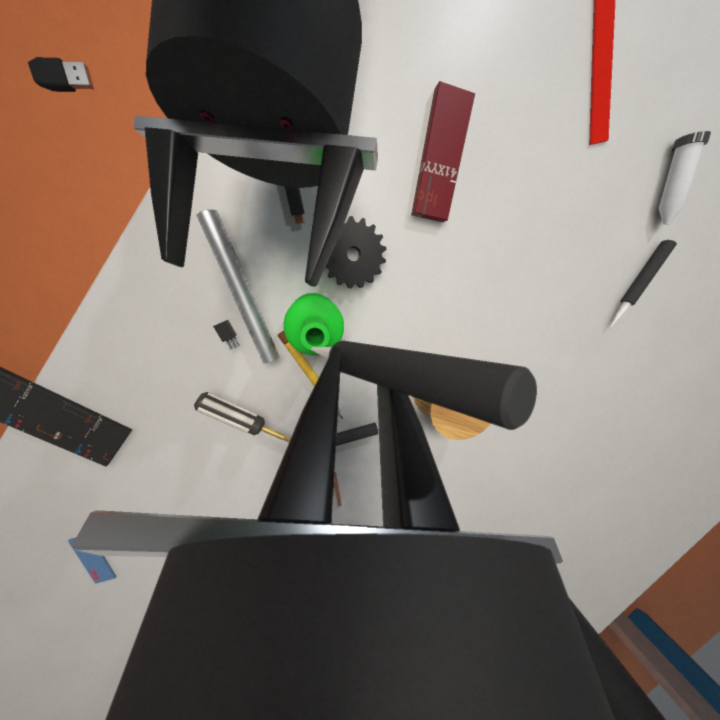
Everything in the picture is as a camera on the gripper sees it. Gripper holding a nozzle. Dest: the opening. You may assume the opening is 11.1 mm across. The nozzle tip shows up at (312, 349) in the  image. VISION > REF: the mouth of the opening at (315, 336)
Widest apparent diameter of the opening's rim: 19 px
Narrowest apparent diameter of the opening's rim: 18 px
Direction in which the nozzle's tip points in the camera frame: [-0.55, -0.13, 0.82]
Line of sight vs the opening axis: 11.1 degrees

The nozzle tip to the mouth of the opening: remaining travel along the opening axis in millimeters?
Unclear from nearly end-on: roughly 14 to 31 mm. A side view would settle it.
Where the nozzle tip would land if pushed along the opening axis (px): (312, 338)
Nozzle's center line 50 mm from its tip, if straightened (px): (313, 385)

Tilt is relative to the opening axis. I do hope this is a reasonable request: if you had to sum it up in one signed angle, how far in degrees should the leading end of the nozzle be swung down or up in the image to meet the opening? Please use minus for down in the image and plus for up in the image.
+5.8°

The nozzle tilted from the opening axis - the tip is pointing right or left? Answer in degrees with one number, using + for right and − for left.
-24.0

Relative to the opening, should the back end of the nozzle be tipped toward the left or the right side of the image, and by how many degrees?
Toward the left side, 24.0 degrees
